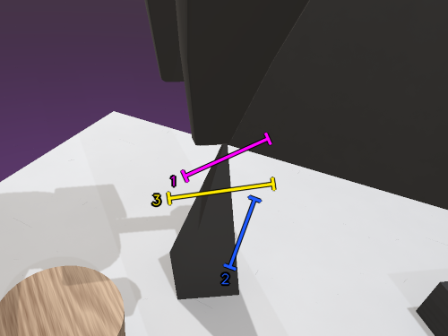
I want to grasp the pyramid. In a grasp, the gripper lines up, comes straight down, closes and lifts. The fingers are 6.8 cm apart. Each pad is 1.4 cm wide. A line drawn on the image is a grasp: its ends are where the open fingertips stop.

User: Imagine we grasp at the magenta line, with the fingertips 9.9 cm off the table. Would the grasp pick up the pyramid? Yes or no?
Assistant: Yes
